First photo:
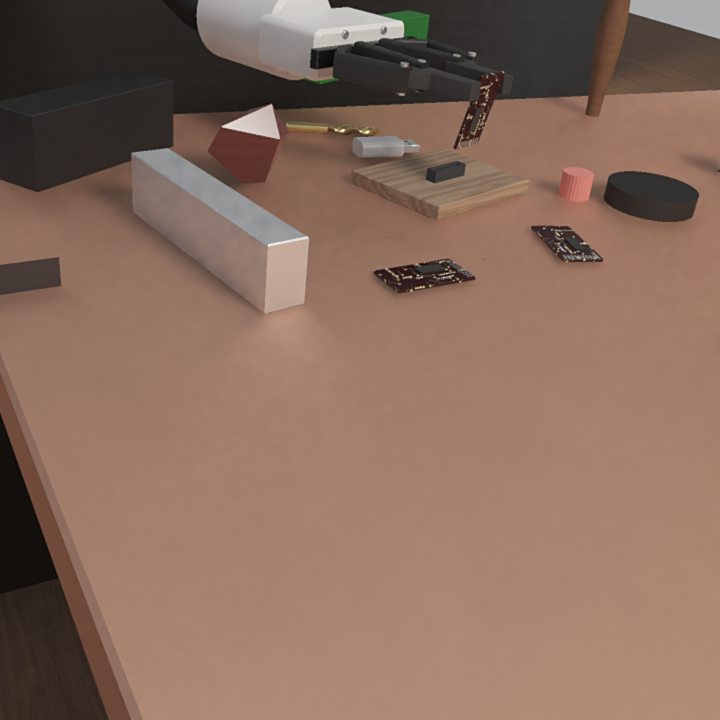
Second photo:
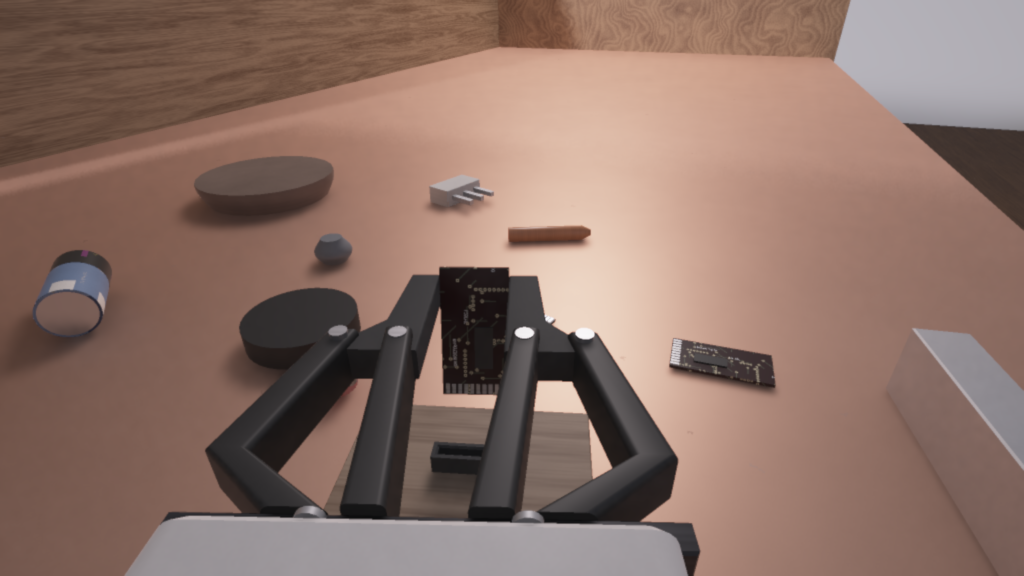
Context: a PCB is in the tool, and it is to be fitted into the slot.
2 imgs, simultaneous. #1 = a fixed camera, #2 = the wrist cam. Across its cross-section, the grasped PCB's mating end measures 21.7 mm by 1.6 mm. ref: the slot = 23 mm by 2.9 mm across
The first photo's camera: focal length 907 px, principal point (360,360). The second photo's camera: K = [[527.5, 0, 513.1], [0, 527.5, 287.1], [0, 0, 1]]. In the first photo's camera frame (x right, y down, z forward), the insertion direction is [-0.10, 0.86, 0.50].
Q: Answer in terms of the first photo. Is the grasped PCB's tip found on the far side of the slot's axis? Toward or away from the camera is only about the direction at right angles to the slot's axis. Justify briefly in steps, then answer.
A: The first photo: tip at (465,145), slot at (446,166)
The second photo: tip at (476,394), slot at (472,451)
Let g be the gap along the axis, d the offset away from the first photo's camera, and s the offset to the right in the first photo
s ≈ 8.6 mm
In the first photo it looks 12.3 mm out along the axis: 0.95 g + 0.3 d = 12.3
In the second photo it looks 2.3 mm across the axis (right is positive): -0.9 d - 0.43 s = 2.3
Solving: g = 15.1 mm, d = -6.7 mm
Final answer: No

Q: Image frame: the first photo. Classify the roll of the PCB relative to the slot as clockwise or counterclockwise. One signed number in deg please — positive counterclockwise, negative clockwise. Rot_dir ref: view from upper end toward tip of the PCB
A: +3

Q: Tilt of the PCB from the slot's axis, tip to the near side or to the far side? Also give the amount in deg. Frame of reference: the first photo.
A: Far side, 8°

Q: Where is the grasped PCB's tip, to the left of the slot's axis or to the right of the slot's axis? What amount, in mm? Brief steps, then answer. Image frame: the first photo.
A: Tip at (465,145), slot at (446,166)
Gap along the axis ≈ 15.0 mm
Pushed straight in, it lands at (461,171)
Its miss has a component of 15.1 px right
Scale that way ≈ 1.76 px/mm
Offset = 15.1 / 1.76 = 8.6 mm
Final answer: Right, 8.6 mm

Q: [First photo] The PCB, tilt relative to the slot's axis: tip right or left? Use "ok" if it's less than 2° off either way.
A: Left

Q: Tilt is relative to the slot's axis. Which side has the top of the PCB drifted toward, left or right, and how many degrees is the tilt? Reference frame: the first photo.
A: Right, 11°
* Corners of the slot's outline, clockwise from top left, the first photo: (432,168), (457,162), (461,163), (435,170)
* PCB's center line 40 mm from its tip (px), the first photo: (490,79)
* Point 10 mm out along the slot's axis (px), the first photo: (449,149)
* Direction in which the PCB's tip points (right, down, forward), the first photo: [-0.26, 0.74, 0.62]
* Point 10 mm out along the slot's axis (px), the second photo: (471,428)
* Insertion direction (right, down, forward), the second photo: [0.01, 0.87, 0.49]
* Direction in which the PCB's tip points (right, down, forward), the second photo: [-0.01, 0.96, 0.28]
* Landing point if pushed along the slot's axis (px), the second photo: (477,427)

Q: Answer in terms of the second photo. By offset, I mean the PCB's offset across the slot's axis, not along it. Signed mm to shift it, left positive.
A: 2.2 mm
